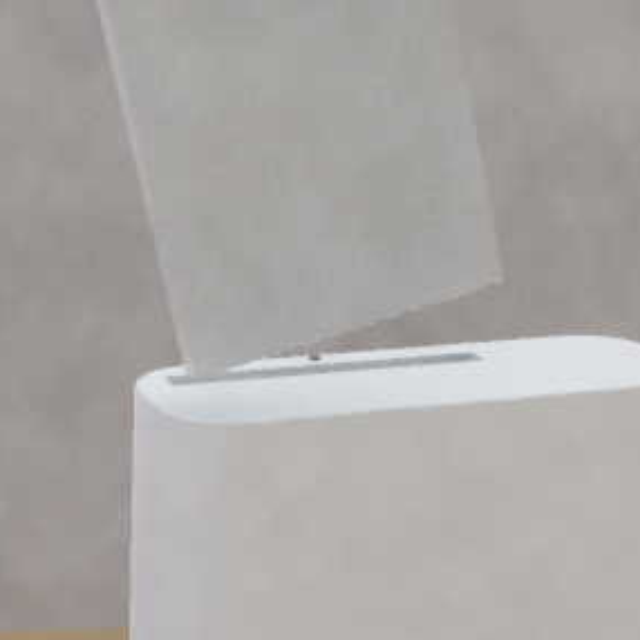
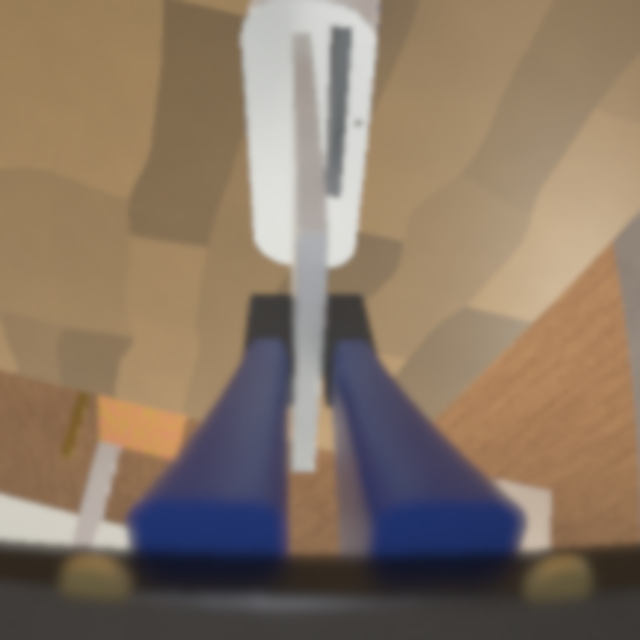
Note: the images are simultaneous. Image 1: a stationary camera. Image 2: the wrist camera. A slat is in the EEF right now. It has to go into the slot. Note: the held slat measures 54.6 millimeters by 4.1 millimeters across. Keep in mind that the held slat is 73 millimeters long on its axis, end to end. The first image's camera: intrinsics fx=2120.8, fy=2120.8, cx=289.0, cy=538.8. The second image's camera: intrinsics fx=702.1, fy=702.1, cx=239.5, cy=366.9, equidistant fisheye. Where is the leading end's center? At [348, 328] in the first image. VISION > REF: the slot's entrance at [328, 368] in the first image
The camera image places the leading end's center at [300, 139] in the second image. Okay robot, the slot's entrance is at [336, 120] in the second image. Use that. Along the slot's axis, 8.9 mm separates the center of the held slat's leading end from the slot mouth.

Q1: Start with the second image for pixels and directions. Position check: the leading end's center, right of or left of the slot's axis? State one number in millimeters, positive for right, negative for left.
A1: -7.8
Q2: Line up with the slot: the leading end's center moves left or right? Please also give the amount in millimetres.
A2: right, 7.8 mm
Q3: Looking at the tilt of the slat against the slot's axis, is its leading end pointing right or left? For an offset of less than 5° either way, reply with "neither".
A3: left
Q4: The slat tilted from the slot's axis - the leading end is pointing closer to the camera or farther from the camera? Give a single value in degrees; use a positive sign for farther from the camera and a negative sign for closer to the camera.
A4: +14
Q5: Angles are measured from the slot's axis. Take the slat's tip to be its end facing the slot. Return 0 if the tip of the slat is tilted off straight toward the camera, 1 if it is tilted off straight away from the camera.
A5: 1
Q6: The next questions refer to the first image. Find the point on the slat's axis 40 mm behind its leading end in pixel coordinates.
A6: [294, 76]
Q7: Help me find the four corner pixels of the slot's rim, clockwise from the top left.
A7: [162, 376], [471, 352], [485, 360], [173, 385]
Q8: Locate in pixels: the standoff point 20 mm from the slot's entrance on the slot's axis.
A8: [334, 247]
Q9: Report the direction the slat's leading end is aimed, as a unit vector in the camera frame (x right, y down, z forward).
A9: [0.21, 0.92, 0.32]
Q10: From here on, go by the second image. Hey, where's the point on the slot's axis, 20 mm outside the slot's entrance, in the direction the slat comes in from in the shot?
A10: [328, 177]
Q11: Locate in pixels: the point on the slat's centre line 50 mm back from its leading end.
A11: [305, 276]
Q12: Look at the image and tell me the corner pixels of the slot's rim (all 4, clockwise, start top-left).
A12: [330, 25], [353, 27], [341, 198], [322, 196]
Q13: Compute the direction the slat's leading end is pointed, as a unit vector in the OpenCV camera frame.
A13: [0.05, -0.74, 0.67]
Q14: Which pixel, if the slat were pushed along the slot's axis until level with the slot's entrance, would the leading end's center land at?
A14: [304, 116]
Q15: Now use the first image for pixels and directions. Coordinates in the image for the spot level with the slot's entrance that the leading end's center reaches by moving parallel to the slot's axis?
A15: [345, 382]
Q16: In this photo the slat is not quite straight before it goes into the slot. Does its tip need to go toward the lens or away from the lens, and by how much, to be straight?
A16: Away from the lens, 2°
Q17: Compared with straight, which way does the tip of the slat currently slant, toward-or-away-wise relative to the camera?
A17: Toward the camera
